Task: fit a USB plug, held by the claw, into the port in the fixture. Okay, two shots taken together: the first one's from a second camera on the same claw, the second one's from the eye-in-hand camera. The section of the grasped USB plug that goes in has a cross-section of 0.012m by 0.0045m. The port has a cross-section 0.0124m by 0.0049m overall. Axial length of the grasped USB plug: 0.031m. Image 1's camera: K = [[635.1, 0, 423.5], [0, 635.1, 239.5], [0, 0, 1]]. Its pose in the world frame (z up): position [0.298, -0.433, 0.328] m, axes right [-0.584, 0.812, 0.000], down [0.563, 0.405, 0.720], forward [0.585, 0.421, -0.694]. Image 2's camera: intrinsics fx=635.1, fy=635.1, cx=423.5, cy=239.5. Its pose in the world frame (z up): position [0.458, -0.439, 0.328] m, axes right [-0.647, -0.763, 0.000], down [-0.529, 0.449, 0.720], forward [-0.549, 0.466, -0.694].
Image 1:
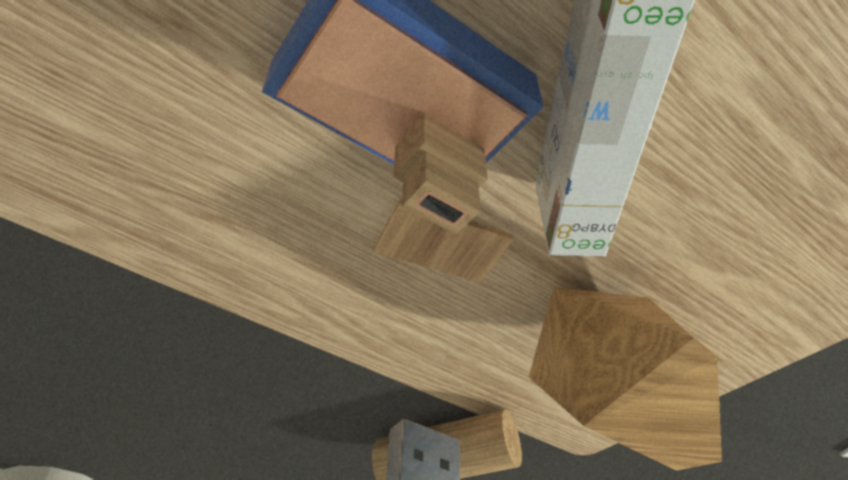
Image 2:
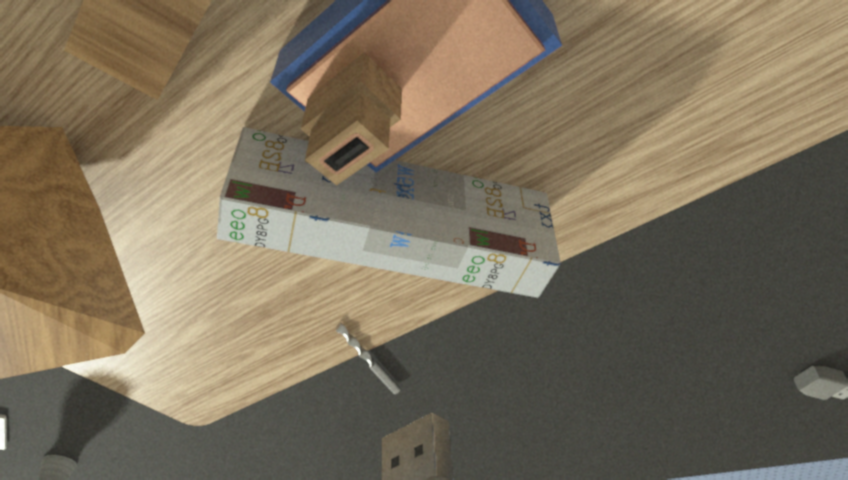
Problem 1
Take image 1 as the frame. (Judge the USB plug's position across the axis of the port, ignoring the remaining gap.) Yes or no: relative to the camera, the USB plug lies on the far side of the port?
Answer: No

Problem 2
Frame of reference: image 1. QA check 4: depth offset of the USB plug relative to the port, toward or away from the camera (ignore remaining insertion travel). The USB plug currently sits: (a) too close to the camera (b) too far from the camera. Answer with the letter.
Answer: a

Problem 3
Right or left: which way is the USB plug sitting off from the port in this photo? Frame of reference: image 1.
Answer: left

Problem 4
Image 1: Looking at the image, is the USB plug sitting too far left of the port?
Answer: Yes

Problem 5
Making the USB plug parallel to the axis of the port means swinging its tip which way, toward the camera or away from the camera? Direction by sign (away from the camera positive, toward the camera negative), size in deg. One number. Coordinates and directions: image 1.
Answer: -2
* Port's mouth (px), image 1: (441, 208)
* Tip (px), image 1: (425, 434)
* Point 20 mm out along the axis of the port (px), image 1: (443, 262)
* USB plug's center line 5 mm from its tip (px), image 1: (424, 461)
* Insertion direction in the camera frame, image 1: [0.00, -0.72, 0.69]
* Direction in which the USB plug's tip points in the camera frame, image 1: [0.03, -0.69, 0.72]
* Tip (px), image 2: (414, 429)
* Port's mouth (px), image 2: (346, 154)
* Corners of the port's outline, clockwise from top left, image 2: (322, 160), (356, 135), (370, 147), (336, 172)
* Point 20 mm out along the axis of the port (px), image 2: (339, 207)
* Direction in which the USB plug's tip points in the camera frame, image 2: [-0.05, -0.70, 0.71]
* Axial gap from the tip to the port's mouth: 76.2 mm
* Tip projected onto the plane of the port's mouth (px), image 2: (417, 153)
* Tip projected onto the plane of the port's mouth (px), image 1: (424, 158)

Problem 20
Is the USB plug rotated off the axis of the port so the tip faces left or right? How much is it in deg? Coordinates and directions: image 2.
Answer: 3 deg left

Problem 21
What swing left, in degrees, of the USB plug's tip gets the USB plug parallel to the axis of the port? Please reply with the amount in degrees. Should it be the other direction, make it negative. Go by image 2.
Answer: -3
